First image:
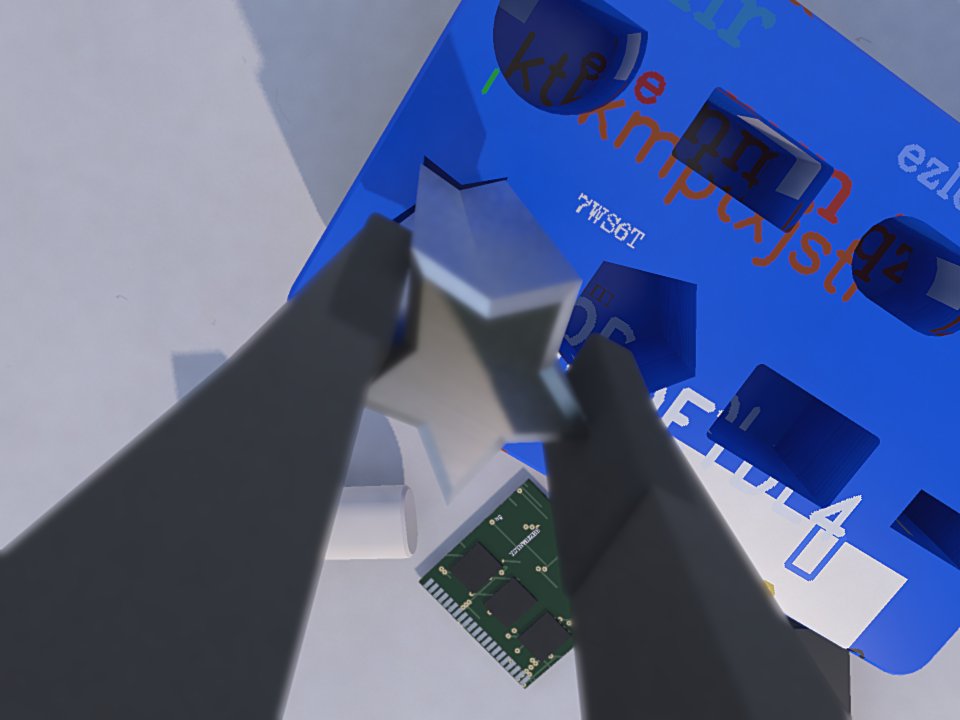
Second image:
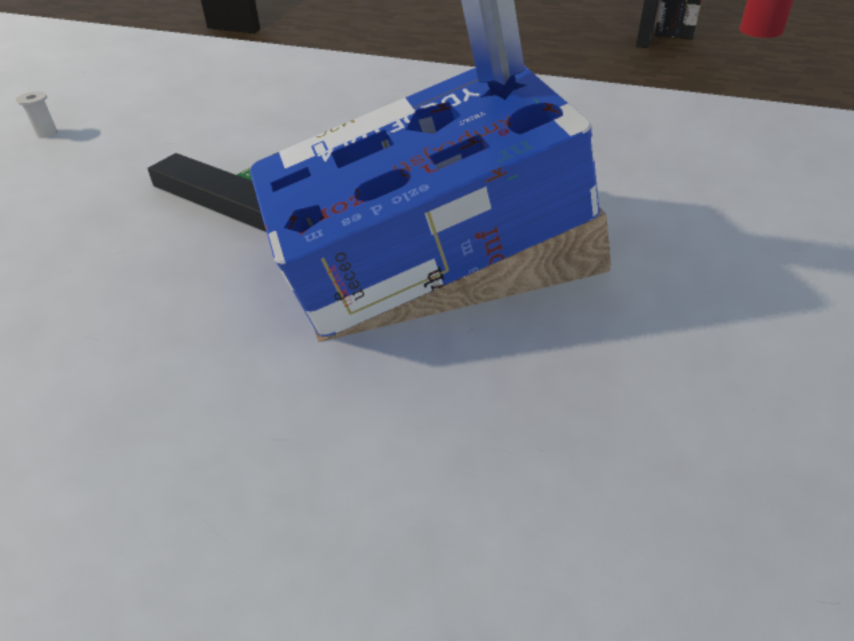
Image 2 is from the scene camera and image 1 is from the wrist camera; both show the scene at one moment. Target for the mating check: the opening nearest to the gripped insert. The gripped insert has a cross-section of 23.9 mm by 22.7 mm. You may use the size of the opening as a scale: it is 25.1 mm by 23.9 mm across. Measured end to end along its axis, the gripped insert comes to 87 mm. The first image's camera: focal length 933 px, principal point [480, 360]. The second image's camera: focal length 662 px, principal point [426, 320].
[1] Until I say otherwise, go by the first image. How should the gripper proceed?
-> Twist the gripped insert 3.1° clockwise, as seen from its rear end. Then push it straight in.
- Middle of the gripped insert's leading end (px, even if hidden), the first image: [451, 228]
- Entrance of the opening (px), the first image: [451, 223]
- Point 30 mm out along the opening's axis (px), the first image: [453, 256]
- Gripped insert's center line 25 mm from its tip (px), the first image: [455, 254]
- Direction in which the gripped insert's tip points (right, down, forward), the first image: [-0.05, -0.29, 0.96]
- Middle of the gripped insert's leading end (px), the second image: [500, 75]
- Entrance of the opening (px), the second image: [502, 87]
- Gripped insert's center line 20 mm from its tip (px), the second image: [494, 38]
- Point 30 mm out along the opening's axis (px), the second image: [492, 32]
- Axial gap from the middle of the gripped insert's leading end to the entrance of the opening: 7.2 mm
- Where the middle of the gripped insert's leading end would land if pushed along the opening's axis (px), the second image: [503, 87]
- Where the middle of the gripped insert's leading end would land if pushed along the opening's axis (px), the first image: [451, 222]
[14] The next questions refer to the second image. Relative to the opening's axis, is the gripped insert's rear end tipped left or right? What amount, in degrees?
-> 0.4° right
